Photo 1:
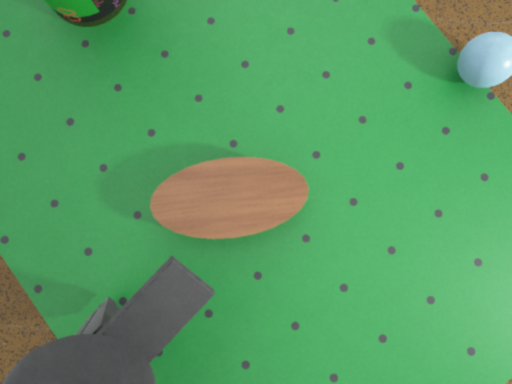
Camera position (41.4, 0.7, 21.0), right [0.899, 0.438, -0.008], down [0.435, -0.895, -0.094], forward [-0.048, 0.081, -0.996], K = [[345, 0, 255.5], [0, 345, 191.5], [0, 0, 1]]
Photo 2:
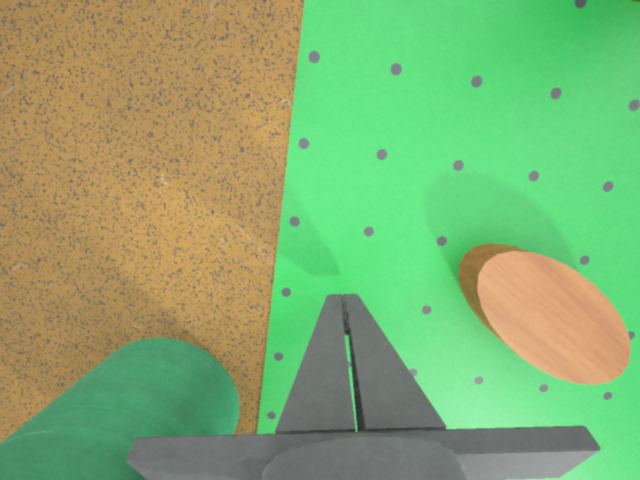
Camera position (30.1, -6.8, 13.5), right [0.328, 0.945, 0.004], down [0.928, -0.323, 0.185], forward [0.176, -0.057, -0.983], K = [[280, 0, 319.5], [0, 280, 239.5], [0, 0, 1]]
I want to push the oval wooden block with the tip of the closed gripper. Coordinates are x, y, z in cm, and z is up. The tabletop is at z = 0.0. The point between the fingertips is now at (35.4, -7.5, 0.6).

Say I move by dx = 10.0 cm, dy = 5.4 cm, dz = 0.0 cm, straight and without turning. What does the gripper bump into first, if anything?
Nothing

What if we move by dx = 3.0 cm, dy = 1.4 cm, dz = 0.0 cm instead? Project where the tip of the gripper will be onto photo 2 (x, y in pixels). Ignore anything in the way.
(387, 341)
